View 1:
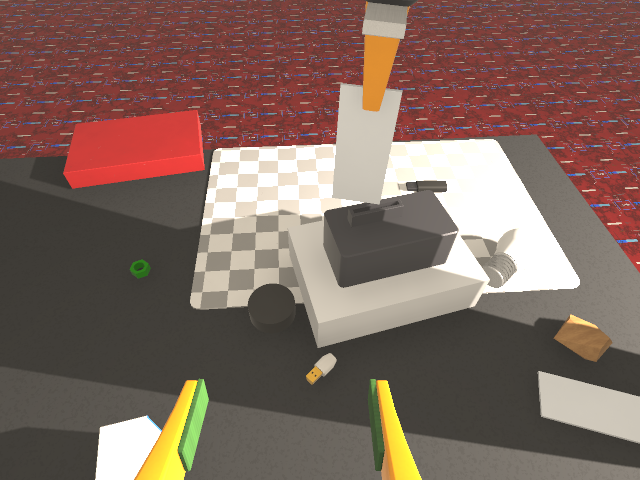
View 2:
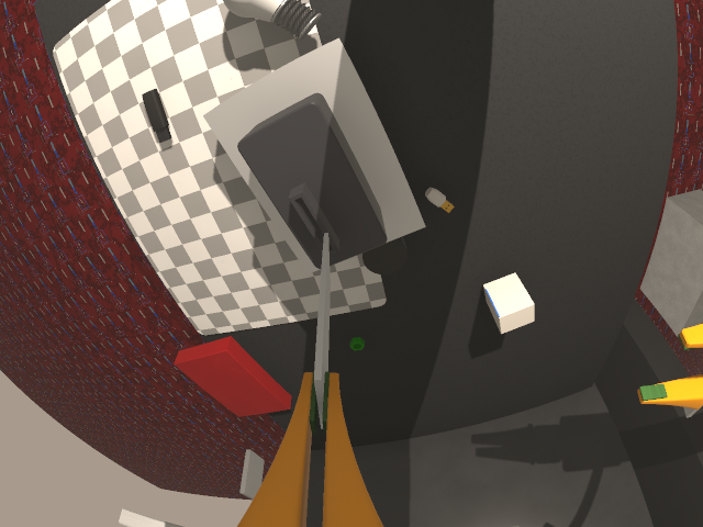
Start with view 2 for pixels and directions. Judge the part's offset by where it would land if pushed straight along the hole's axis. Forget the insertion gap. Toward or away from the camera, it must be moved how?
Toward the camera

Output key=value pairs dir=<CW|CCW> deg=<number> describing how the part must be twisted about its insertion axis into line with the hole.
dir=CCW deg=26

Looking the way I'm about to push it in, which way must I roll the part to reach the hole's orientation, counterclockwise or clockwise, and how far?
Counterclockwise, 26°.

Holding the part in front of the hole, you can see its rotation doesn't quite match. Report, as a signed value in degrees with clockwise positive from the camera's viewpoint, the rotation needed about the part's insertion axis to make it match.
-26 degrees

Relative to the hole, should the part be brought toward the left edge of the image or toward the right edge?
It should be brought toward the left edge.

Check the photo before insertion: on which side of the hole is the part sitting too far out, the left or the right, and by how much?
The right, 10 mm
